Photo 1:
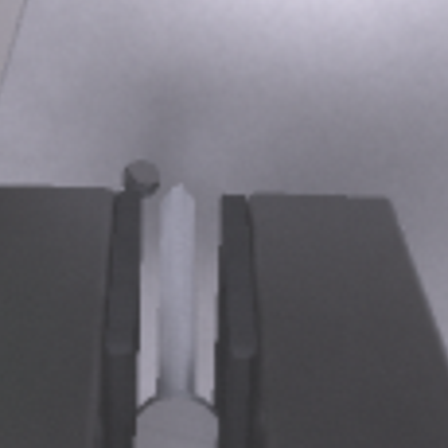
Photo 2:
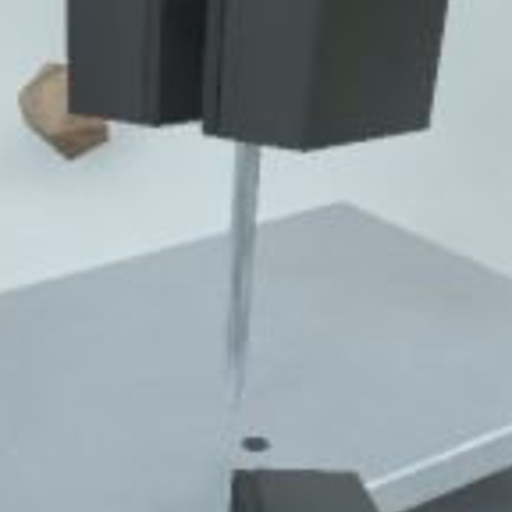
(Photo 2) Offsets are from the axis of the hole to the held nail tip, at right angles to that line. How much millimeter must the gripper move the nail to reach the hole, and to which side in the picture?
3 mm to the right
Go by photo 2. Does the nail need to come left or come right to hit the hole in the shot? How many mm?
Right, 3 mm
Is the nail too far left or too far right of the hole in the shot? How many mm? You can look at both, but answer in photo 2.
Left, 3 mm
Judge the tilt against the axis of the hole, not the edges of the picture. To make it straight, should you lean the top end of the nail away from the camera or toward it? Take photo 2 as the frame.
toward
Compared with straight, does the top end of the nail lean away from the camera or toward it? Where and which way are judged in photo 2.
away
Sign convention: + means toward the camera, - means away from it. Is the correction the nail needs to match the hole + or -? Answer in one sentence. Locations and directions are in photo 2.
The correction is +.
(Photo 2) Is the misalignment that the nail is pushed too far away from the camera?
Yes
